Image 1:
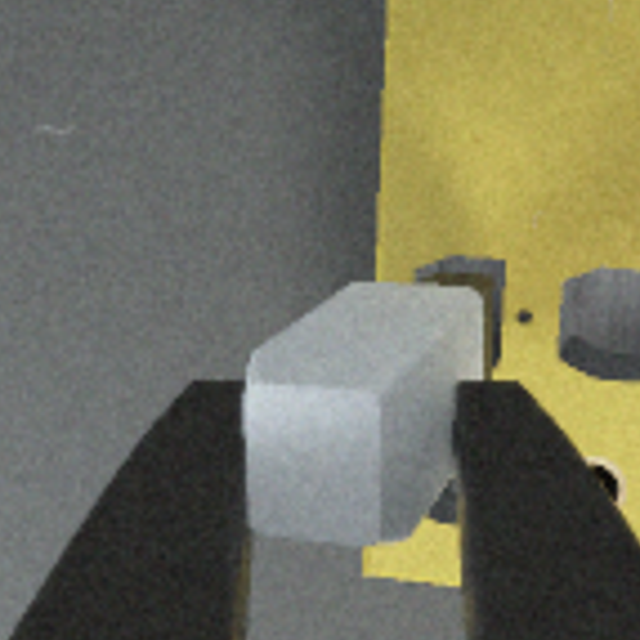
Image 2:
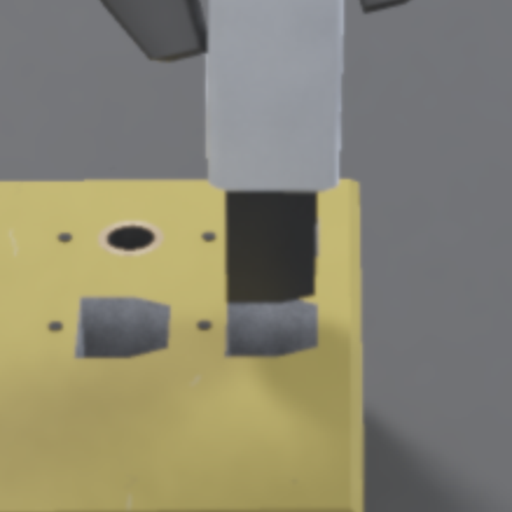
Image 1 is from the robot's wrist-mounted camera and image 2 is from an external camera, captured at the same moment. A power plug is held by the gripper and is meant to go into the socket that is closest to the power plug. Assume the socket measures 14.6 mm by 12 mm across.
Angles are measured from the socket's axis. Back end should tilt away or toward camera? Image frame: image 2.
toward

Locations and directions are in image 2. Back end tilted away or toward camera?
away

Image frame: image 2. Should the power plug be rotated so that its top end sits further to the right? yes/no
no
